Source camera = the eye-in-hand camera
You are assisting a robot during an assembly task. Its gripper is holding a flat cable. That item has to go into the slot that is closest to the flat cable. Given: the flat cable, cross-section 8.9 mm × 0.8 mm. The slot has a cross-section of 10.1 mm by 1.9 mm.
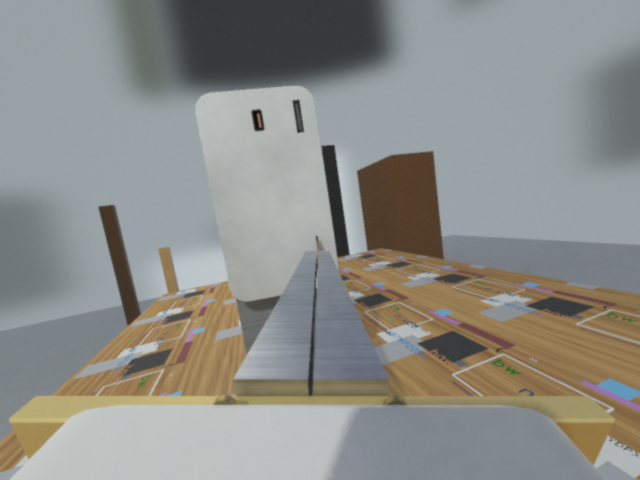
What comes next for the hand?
Swing the flat cable's back end 9 degrees right and 12 degrees toward the top of the picture, pivoting on its tip. Roll it 14 degrees counterclockwise, as seen from its back end. Then push it straight in.
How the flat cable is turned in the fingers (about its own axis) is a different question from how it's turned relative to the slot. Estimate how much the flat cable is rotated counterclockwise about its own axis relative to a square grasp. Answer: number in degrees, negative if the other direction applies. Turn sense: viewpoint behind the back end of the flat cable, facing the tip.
-6
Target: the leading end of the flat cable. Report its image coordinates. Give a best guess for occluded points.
(318, 243)
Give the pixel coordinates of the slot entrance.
(317, 242)
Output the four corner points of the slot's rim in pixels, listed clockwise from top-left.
(315, 236), (318, 235), (319, 248), (317, 249)
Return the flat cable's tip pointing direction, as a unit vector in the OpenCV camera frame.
[0.00, -0.30, 0.95]
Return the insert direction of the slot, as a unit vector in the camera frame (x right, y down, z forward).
[-0.15, -0.09, 0.98]
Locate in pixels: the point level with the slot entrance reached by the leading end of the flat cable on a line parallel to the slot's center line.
(317, 242)
